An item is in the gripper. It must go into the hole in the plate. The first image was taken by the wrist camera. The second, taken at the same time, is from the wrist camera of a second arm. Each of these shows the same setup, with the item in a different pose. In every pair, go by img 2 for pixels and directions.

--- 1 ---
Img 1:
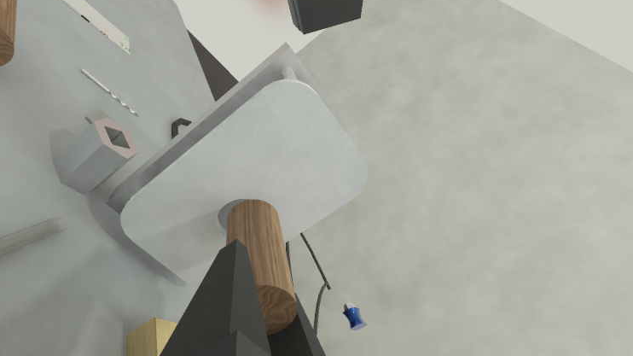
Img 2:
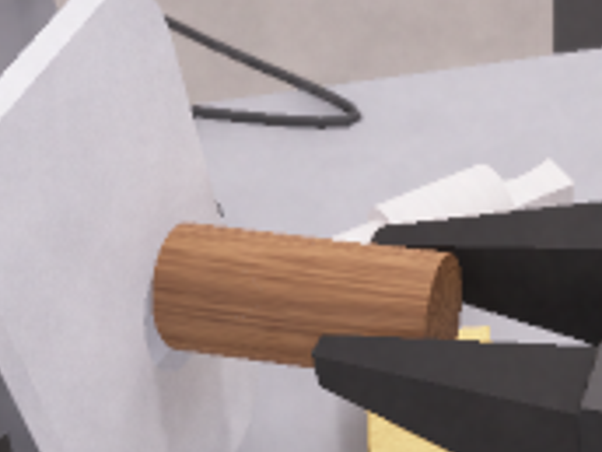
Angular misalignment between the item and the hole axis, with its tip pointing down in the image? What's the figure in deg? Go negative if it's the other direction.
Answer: 2
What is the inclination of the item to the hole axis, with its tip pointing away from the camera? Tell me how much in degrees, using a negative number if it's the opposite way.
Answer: 0
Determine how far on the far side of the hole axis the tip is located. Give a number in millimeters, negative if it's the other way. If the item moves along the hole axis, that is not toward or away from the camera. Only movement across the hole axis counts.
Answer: -1.8
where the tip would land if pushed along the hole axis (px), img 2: (177, 285)

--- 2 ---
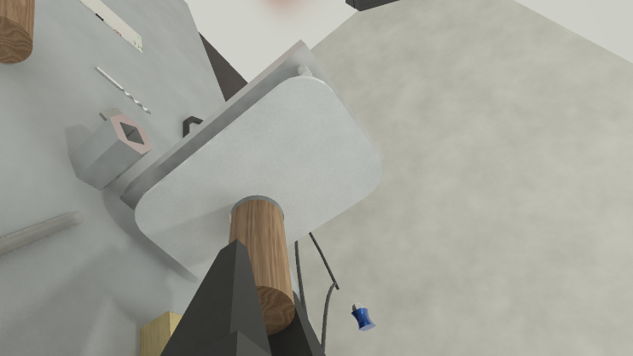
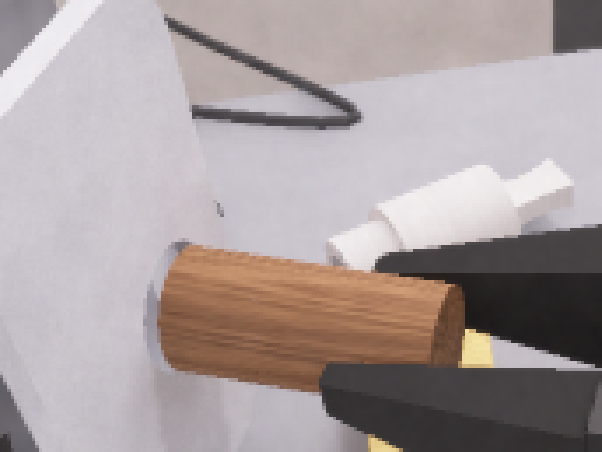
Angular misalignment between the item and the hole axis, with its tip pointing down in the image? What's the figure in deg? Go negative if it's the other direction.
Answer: 0
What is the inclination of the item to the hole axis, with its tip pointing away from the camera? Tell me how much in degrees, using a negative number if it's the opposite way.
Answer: 0
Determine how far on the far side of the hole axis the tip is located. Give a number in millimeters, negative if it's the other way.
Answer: 0.2
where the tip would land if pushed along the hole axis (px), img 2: (178, 306)

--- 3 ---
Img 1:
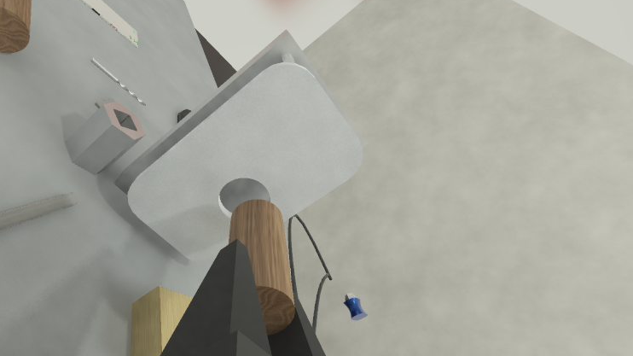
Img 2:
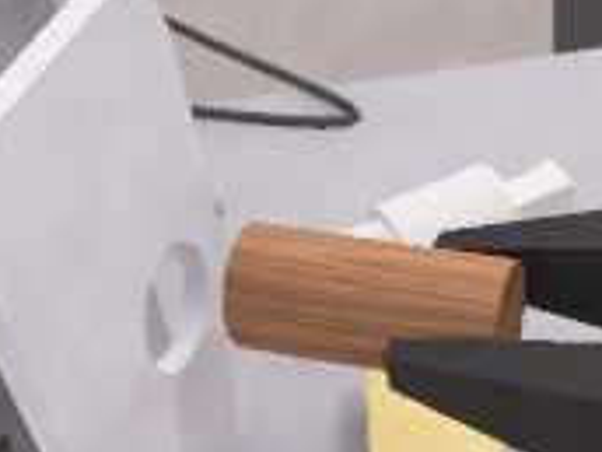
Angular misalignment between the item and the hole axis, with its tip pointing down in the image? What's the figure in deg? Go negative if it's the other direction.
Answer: 0
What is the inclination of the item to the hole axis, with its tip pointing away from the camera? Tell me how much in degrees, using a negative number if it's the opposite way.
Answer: 0
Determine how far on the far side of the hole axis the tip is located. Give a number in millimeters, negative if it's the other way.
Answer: 2.9
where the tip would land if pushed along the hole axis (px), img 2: (188, 275)

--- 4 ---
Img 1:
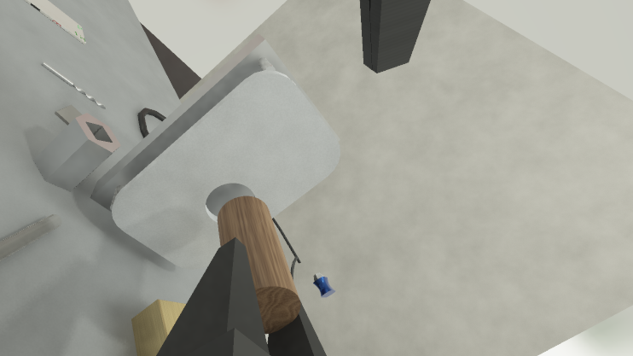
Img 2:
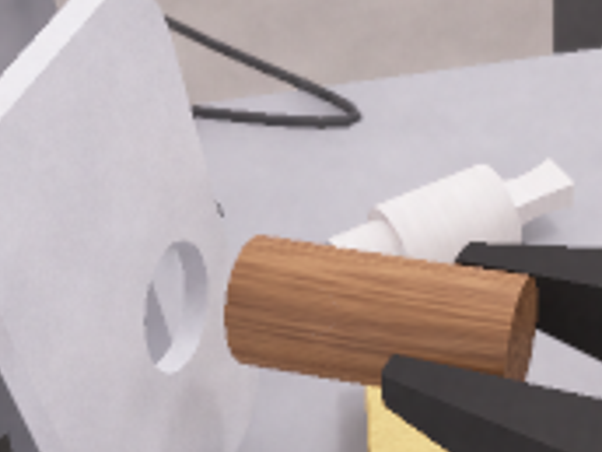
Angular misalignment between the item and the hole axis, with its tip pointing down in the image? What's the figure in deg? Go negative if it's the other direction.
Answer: 0
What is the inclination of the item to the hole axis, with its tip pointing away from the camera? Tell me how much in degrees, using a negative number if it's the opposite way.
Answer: 0
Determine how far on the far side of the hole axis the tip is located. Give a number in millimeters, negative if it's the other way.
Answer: -4.9
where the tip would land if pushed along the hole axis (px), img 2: (170, 286)
